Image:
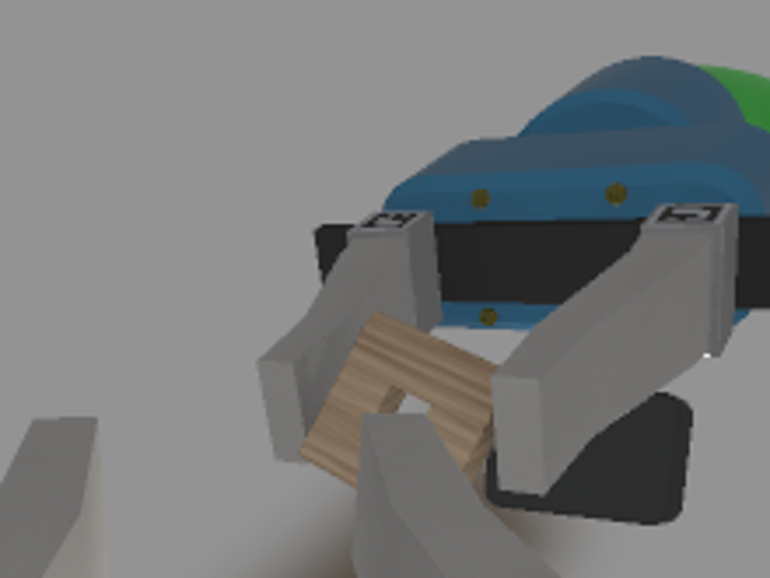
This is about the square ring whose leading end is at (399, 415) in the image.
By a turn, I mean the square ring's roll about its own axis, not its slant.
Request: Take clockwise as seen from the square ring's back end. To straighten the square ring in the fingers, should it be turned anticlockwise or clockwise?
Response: clockwise

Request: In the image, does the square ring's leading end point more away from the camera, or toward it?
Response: toward

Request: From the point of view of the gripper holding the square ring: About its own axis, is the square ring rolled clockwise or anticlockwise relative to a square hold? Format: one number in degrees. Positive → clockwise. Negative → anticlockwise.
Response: -20
